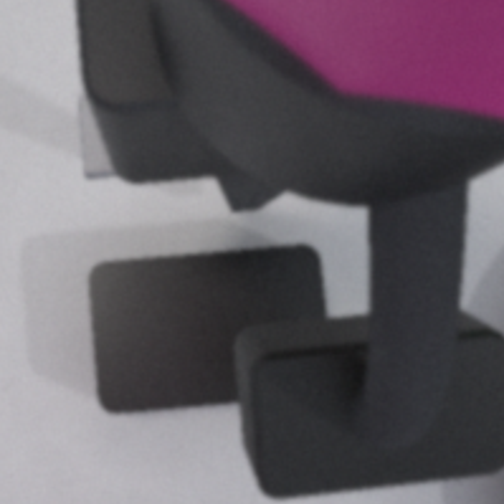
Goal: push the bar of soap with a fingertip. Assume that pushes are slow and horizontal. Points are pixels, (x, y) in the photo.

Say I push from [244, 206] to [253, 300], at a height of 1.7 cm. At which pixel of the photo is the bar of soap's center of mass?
[208, 328]

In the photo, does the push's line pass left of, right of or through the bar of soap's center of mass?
Right of it

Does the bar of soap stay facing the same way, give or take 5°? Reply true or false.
false
